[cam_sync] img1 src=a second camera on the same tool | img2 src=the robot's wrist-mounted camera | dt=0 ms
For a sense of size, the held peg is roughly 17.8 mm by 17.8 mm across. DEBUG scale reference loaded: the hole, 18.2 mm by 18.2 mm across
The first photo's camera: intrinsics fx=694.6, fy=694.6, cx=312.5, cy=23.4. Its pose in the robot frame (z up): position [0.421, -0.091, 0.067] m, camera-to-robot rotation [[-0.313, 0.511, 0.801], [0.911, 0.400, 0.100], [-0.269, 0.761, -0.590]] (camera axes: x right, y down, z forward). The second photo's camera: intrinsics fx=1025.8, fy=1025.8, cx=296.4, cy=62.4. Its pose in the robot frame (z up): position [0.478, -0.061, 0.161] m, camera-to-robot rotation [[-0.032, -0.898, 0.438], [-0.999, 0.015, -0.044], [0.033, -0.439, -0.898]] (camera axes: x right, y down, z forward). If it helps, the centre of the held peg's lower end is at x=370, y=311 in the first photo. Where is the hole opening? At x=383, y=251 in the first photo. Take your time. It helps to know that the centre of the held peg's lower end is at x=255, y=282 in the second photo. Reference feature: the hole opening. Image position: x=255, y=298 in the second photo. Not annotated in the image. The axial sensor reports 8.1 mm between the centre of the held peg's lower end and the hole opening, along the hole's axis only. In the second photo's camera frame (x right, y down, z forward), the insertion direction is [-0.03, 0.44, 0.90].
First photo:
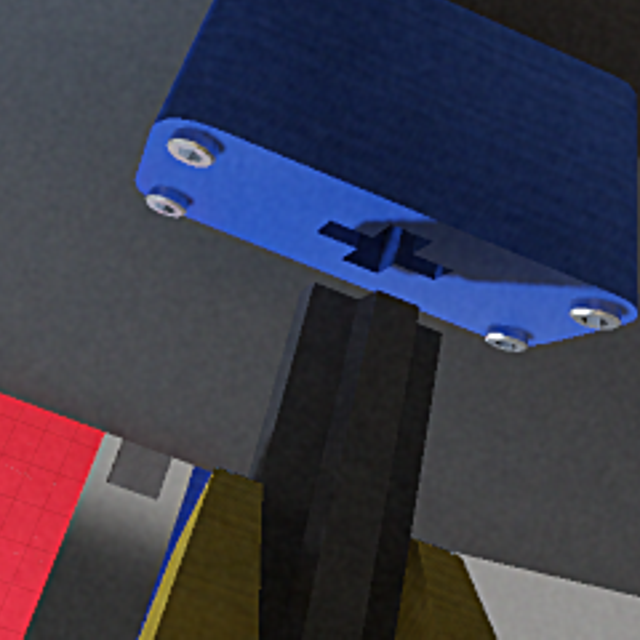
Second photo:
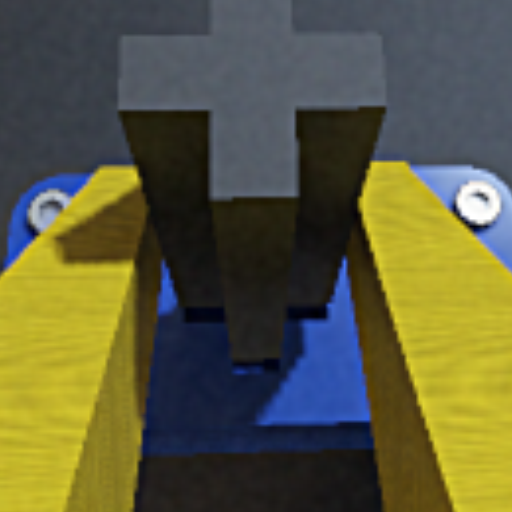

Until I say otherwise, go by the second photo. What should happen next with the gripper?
It's lined up and straight, so slide it straight in.
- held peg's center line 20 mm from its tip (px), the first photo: x=330, y=492
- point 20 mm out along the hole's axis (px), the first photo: x=348, y=412
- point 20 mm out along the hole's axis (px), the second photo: x=254, y=255
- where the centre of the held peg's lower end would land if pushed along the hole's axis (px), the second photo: x=255, y=298
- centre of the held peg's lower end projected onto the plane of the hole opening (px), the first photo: x=383, y=251
